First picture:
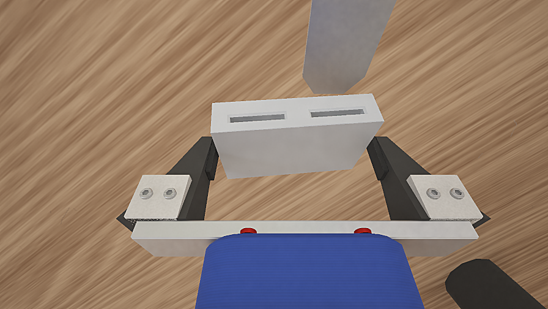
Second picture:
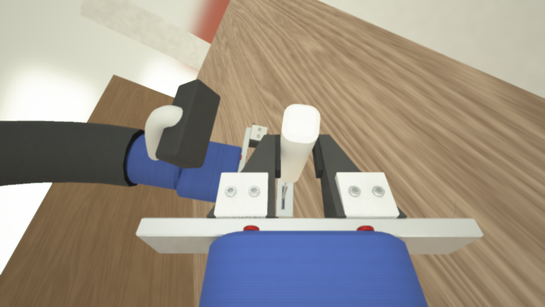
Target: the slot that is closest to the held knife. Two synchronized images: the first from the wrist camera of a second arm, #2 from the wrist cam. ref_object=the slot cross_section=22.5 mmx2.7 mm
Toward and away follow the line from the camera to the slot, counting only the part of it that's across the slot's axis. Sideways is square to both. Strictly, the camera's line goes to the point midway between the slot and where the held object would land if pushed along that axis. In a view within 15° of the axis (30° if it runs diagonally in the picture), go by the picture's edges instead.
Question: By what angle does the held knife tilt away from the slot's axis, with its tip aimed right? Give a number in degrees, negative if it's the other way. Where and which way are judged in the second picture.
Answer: -1
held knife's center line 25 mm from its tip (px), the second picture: (285, 183)
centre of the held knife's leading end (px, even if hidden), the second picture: (284, 189)
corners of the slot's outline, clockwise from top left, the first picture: (310, 110), (363, 107), (365, 112), (311, 116)
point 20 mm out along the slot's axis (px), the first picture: (353, 71)

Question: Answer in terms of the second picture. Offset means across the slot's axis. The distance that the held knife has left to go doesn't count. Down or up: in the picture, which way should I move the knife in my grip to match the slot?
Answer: down

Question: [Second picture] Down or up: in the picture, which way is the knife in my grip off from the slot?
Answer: up

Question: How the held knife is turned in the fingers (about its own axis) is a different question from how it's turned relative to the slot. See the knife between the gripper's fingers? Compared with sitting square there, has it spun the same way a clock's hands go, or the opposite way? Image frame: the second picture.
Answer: It has spun the same way as a clock's hands, by 8°.
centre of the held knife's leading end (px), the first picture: (328, 92)

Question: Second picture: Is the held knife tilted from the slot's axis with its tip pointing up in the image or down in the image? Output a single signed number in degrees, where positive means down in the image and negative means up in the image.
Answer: 1
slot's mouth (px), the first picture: (338, 111)
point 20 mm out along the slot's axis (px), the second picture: (284, 194)
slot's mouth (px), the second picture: (283, 197)
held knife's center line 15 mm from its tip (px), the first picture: (338, 57)
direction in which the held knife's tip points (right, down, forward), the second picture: [0.00, 0.34, 0.94]
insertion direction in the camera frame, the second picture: [0.01, 0.32, 0.95]
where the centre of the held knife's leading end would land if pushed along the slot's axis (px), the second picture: (283, 190)

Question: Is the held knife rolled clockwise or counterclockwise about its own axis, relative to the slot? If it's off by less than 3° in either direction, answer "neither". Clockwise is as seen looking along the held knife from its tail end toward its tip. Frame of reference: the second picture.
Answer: clockwise

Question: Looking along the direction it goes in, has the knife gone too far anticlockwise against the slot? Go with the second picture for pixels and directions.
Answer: No
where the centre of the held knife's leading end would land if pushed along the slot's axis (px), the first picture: (322, 112)
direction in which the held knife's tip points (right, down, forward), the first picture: [0.00, 0.52, 0.85]

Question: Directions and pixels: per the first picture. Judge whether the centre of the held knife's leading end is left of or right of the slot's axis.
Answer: left

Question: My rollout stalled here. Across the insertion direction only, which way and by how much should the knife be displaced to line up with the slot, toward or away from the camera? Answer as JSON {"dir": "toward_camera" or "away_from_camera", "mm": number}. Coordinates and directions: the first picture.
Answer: {"dir": "away_from_camera", "mm": 2.7}

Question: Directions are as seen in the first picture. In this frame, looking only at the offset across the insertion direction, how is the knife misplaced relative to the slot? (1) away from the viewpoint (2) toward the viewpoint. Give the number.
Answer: 2
